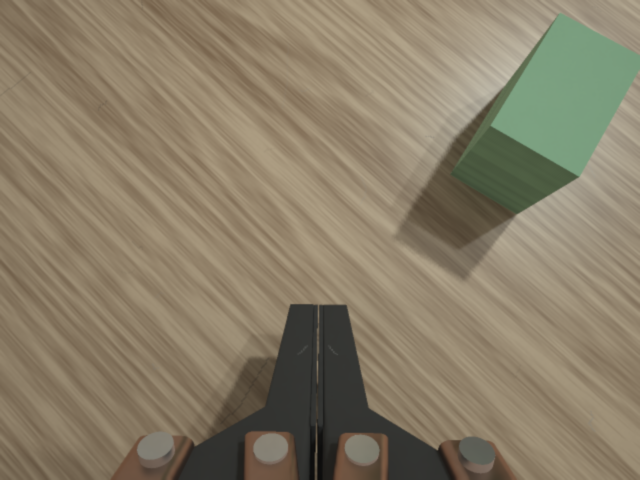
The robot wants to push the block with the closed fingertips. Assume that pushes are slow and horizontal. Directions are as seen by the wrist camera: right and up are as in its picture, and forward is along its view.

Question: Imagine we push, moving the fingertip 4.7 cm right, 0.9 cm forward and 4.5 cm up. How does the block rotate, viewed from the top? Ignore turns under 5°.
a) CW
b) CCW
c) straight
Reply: c
